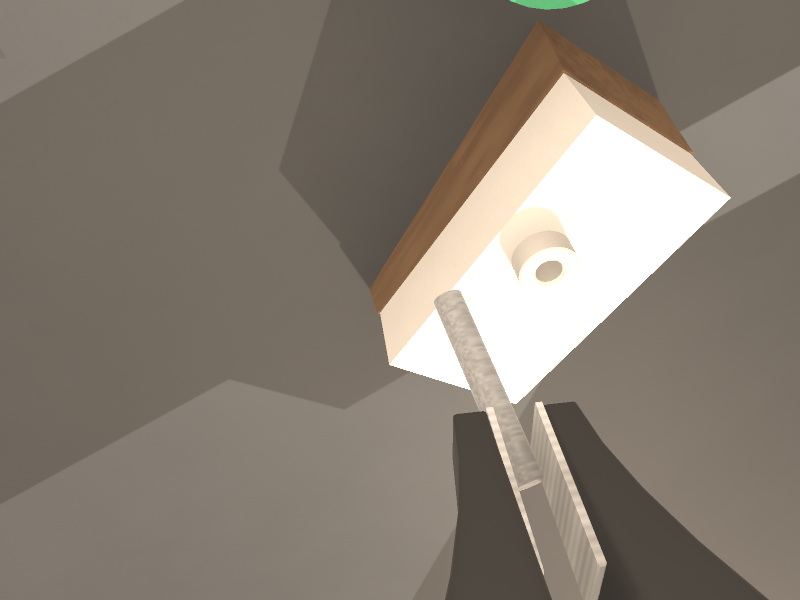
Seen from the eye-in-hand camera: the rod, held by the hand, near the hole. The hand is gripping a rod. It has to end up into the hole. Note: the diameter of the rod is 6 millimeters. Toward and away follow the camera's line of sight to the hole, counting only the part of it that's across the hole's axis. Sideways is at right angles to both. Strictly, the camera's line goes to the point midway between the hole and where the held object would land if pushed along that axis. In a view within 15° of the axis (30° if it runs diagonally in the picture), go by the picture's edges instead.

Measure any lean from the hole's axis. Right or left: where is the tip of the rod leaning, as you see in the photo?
left

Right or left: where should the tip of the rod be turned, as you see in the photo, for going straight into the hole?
right

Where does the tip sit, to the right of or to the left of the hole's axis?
Left

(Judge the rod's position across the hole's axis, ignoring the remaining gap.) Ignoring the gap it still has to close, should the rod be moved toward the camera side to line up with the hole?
No

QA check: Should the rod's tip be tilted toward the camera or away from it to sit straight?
The tip should be tilted 21° away from the camera.

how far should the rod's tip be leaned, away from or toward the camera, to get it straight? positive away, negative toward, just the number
+21°

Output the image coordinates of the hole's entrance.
(549, 273)

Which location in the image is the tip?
(447, 298)

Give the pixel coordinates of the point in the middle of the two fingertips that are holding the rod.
(511, 427)

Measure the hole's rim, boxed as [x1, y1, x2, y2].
[536, 262, 563, 283]

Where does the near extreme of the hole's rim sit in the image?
(546, 263)

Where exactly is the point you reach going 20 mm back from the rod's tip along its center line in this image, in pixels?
(486, 386)

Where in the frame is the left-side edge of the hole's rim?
(536, 278)

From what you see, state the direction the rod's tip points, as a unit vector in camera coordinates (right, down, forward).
[-0.33, -0.83, 0.44]

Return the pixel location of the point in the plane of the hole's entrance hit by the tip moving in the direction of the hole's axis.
(439, 269)
